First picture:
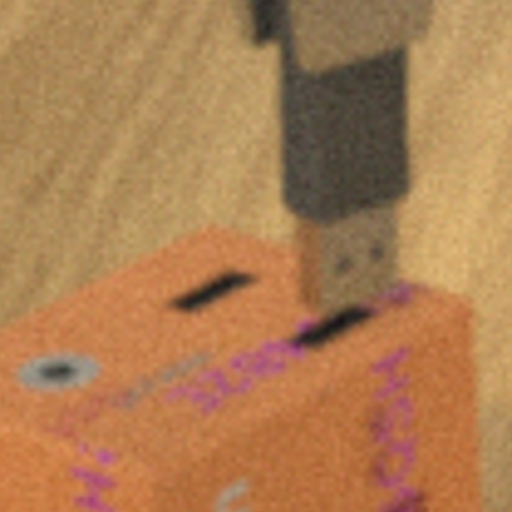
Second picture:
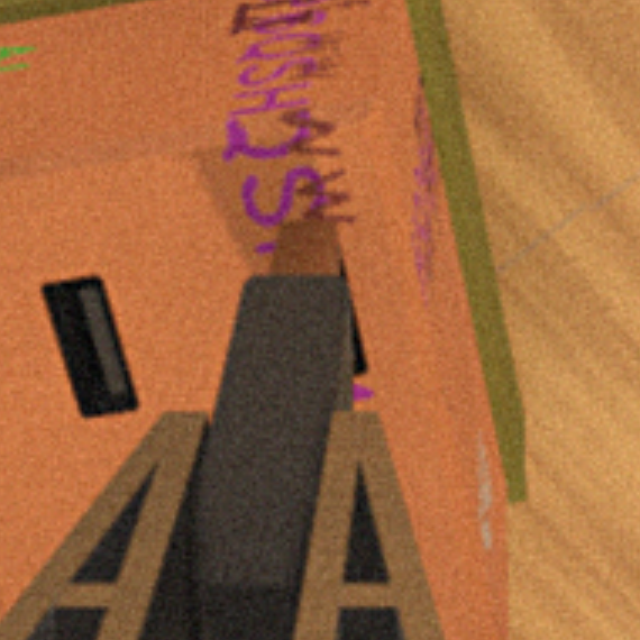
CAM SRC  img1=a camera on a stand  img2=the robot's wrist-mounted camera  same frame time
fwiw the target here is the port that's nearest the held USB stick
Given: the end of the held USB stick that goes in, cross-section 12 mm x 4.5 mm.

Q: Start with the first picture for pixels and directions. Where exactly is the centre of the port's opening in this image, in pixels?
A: (332, 327)
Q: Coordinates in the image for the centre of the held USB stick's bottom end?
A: (349, 298)
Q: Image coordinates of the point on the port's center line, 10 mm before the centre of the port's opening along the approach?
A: (328, 248)
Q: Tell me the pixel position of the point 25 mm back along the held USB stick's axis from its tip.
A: (344, 98)
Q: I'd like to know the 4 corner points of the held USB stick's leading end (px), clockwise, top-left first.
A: (297, 307), (376, 278), (400, 289), (321, 318)
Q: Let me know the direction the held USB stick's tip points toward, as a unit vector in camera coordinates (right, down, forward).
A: [-0.02, 0.95, 0.32]
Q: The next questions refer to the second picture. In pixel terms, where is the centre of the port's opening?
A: (322, 310)
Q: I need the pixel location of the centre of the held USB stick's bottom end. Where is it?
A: (311, 290)
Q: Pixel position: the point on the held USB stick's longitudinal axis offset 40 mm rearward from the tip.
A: (264, 571)
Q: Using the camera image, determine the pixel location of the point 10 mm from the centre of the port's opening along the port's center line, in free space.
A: (313, 372)
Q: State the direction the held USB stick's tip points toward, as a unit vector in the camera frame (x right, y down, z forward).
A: [-0.02, -0.44, 0.90]
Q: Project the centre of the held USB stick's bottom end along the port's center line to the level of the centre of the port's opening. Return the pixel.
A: (313, 275)
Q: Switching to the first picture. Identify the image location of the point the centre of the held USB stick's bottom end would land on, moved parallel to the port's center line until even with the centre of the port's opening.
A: (350, 317)
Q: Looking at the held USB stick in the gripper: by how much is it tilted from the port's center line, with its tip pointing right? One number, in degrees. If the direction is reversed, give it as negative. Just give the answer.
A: -1
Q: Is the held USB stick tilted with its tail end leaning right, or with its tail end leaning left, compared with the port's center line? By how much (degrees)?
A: Right, 1°
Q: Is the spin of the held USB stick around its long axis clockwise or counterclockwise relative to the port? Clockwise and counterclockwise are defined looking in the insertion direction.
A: Clockwise
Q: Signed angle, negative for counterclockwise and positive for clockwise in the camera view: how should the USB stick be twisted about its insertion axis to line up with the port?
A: -11°
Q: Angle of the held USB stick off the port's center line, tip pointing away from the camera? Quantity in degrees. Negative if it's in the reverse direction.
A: -1
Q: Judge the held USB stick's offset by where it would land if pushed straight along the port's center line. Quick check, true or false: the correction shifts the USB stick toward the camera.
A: True
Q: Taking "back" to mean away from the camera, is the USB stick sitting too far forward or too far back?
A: too far back
